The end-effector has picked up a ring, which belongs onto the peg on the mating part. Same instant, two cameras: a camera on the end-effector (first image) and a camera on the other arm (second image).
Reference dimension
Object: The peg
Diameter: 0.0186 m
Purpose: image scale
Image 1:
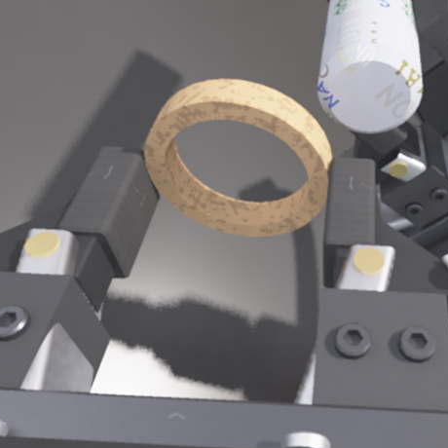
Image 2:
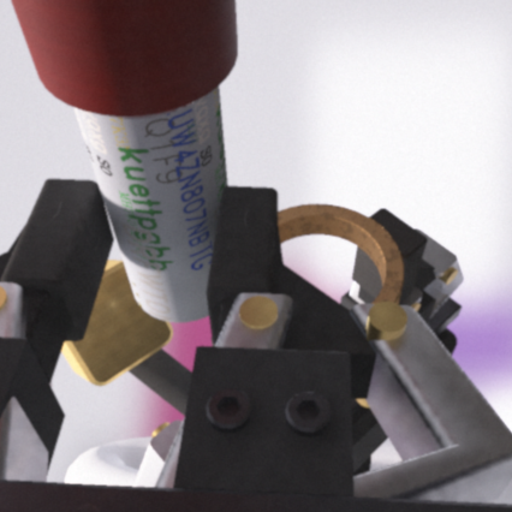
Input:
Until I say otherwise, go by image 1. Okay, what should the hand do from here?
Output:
Shift the ring 20.7 mm right and 15.2 mm to the near side. Then slide it straight on.
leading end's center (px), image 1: (244, 154)
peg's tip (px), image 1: (369, 97)
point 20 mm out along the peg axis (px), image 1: (367, 174)
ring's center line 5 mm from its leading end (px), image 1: (239, 172)
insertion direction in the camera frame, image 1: [0.05, -0.75, 0.66]
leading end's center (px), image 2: (318, 265)
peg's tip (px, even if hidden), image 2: (185, 285)
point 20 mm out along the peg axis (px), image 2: (197, 340)
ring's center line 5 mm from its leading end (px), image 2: (317, 280)
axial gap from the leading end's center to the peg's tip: 3.2 mm
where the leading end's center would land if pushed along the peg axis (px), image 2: (319, 255)
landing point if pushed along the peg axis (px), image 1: (247, 143)
